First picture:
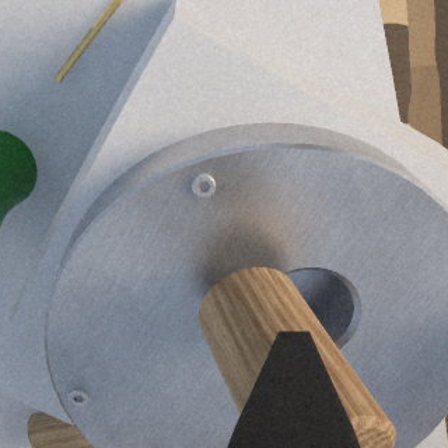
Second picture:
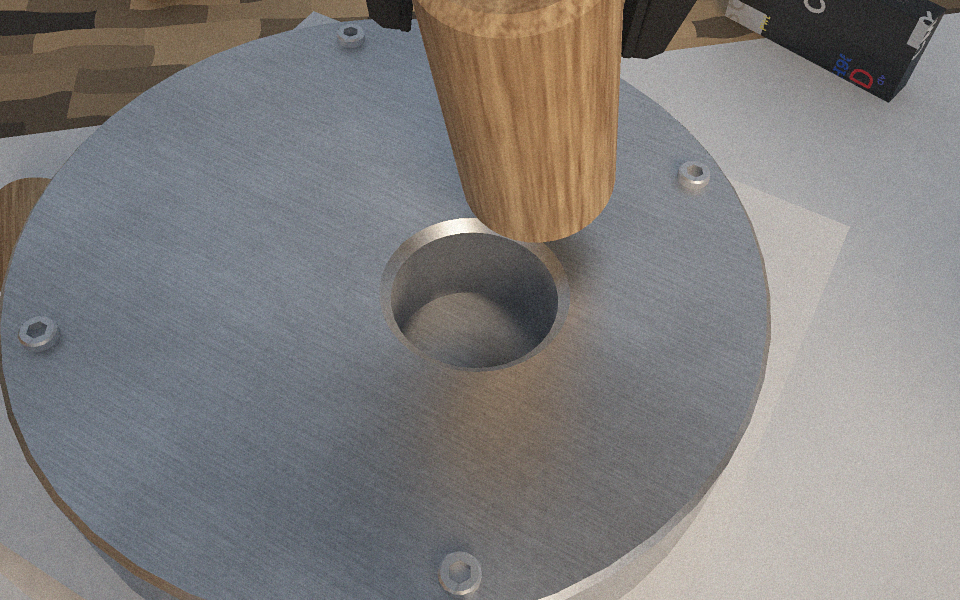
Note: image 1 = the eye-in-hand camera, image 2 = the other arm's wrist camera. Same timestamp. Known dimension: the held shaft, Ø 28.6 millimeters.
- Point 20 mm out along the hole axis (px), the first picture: (319, 353)
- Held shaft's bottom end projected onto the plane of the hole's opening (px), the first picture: (242, 287)
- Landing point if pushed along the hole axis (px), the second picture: (534, 213)

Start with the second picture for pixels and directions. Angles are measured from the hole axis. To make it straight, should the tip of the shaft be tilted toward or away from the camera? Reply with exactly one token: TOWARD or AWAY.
TOWARD

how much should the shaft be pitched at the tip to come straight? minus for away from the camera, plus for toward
+14°
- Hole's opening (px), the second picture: (475, 290)
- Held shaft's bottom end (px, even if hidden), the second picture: (538, 178)
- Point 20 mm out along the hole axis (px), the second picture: (478, 218)
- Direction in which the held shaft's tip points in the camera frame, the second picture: [0.12, 0.38, 0.92]

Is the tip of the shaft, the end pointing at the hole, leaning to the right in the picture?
Yes

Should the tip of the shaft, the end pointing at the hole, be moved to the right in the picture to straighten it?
No
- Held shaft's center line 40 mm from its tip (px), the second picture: (523, 41)
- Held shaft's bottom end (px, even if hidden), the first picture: (245, 304)
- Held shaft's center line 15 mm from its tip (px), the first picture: (264, 338)
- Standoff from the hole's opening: 9.8 mm

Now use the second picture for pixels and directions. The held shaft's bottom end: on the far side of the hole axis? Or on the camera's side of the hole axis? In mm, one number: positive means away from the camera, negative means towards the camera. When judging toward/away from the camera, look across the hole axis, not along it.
20.1
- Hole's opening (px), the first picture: (305, 317)
